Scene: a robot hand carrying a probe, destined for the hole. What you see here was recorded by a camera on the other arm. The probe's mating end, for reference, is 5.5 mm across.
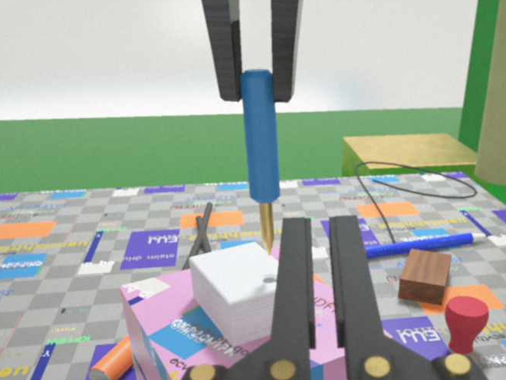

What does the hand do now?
Swing the probe's upper end 2.4 degrees towards the camera, pivoting on its leading end. Shift the probe 0.3 cm towards the camera. Then guide it straight in.

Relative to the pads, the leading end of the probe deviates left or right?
right

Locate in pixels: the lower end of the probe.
[269, 255]

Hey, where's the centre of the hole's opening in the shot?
[269, 278]

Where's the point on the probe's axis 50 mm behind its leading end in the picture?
[261, 138]

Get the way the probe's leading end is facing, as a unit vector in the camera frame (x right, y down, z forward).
[0.03, 0.90, 0.44]

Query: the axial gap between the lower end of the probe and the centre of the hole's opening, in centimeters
1.0 cm

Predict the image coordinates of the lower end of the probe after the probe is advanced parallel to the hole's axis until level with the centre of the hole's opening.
[269, 275]
